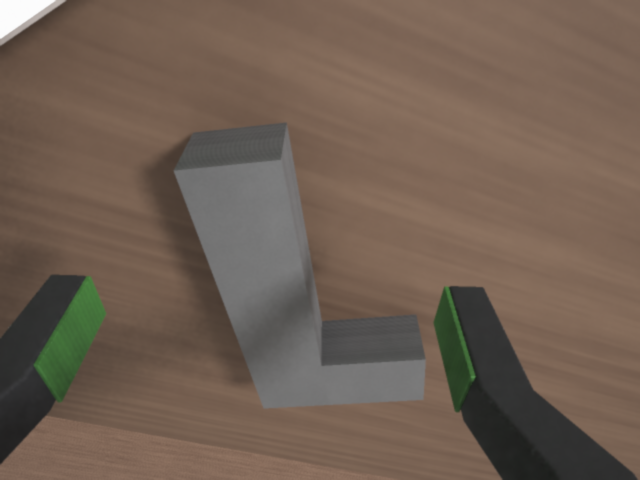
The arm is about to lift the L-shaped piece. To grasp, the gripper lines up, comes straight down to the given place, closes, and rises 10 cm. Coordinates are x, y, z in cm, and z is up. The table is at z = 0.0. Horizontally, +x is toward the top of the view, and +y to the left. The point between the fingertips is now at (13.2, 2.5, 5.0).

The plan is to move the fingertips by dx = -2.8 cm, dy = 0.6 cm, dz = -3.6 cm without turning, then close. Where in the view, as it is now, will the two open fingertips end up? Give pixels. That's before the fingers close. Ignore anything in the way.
(151, 275) and (386, 282)

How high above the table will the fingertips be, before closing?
1.4 cm

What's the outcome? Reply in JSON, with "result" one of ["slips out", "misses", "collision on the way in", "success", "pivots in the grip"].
{"result": "success"}
